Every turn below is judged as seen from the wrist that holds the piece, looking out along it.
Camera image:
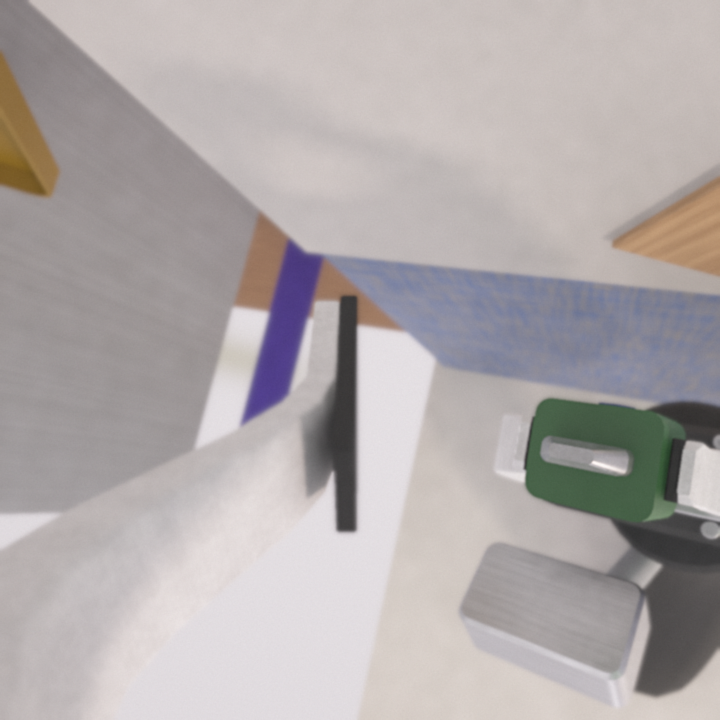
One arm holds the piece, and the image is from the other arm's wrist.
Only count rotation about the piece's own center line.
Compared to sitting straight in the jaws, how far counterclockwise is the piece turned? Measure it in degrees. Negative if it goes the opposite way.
0
